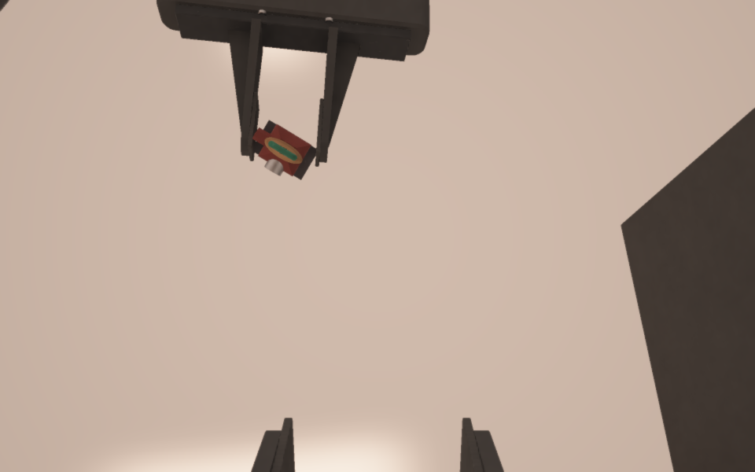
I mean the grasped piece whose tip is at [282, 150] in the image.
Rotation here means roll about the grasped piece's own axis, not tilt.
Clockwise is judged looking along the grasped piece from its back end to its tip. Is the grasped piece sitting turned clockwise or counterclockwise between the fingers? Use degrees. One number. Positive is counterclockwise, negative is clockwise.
26.4

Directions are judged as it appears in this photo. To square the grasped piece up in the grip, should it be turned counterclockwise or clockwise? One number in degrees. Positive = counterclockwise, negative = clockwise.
26.4

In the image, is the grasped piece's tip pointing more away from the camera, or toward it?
Toward

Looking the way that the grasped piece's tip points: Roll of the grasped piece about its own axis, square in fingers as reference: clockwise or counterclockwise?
Counterclockwise

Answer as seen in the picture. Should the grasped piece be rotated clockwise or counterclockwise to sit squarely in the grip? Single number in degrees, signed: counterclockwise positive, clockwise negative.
26.4
